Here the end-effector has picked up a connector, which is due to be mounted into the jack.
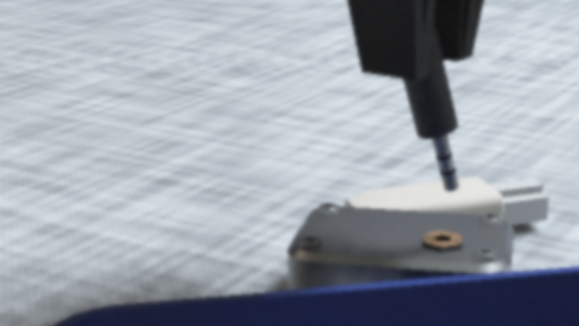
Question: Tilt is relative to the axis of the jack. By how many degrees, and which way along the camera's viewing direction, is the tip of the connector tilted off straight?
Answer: 5° away from the camera
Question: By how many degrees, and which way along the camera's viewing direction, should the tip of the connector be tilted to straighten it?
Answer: 5° toward the camera
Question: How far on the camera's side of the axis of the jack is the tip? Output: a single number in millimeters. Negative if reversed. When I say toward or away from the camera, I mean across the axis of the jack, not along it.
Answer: +0.7
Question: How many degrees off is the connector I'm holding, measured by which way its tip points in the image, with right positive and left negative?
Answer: 15°
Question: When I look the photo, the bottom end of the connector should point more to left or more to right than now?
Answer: left
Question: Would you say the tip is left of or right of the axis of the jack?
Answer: Right
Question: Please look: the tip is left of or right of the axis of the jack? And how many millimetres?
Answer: Right, 1.6 mm
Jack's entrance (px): [442, 238]
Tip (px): [452, 189]
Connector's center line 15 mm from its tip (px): [436, 125]
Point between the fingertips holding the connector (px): [418, 64]
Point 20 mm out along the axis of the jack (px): [446, 150]
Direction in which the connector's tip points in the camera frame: [0.24, 0.83, 0.51]
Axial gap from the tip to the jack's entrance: 11.6 mm
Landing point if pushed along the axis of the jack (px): [450, 240]
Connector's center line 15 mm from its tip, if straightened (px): [455, 121]
